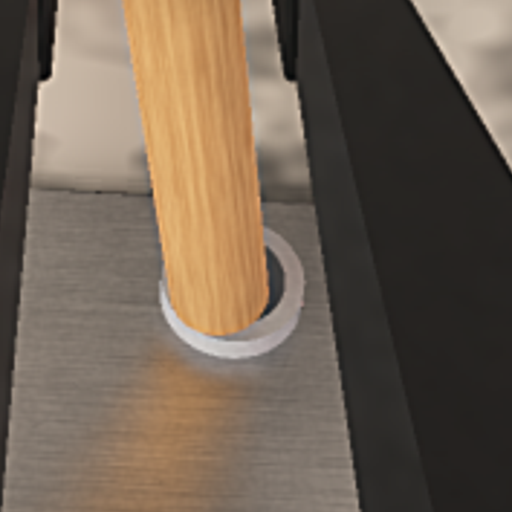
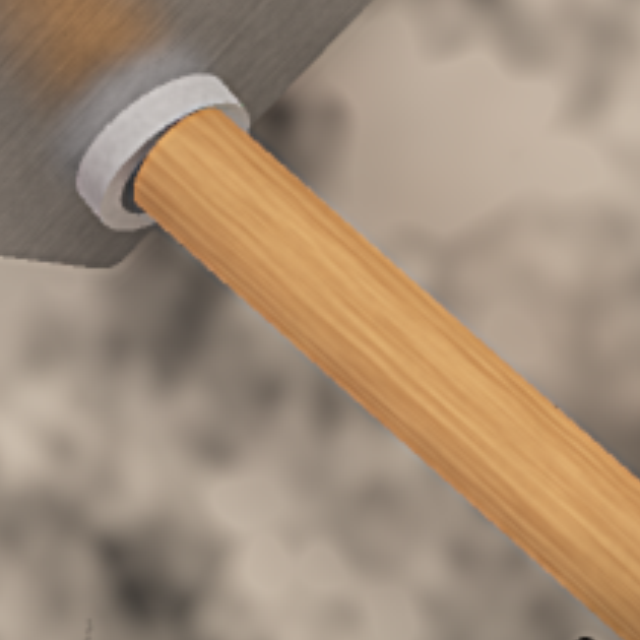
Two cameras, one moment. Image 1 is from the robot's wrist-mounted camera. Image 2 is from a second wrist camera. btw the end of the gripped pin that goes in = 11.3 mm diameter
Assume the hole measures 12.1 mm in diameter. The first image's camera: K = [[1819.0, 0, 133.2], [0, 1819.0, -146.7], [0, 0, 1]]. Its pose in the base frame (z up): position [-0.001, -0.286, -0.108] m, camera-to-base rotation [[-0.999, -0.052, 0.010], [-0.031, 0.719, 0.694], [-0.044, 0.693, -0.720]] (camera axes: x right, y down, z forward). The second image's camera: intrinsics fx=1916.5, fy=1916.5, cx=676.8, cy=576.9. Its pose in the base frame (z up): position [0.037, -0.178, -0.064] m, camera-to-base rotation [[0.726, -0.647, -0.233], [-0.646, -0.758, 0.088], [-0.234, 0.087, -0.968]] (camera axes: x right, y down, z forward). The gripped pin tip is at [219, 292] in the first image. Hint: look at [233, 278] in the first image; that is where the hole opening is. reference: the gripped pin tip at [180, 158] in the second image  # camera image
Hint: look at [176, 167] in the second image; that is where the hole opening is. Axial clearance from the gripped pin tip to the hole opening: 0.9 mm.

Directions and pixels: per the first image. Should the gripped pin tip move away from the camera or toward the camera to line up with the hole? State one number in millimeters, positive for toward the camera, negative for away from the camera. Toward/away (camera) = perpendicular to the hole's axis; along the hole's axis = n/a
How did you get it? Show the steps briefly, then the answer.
The first image: tip at [219, 292], hole at [233, 278]
The second image: tip at [180, 158], hole at [176, 167]
Let g be the gap along the axis, d the offset away from the first image's camera, and s the offset to the right in the first image
s ≈ -1.4 mm
In the first image it looks -1.8 mm out along the axis: 0.55 g + 0.84 d = -1.8
In the second image it looks -0.3 mm out along the axis: 0.92 g + 0.39 d + 0.08 s = -0.3
Solving: g = 1.0 mm, d = -2.8 mm
So: -2.8
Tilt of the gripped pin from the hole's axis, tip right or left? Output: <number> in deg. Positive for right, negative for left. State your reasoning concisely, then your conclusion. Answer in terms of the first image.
Tip at [219, 292]
30 mm back along its center line: [197, 126]
If it were straight, that would be at [237, 131]
The difference has a component of 40.3 px left
At about 9.75 px/mm, that's 40.3 / 9.75 = 4.1 mm
Its tail end leans asin(4.1 / 30) = 8° that way, so its tip points right
So: 8
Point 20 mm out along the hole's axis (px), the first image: [245, 174]
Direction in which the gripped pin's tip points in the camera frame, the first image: [0.11, 0.73, 0.67]
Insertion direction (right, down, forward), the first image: [-0.03, 0.72, 0.69]
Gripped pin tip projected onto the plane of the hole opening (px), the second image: [174, 151]
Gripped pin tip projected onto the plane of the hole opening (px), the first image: [218, 296]
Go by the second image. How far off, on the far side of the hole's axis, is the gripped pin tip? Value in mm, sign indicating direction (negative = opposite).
-2.9
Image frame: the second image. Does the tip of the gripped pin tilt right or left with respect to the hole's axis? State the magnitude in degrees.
Left, 8 degrees
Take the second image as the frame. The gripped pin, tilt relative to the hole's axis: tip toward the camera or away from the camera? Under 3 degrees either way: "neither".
neither
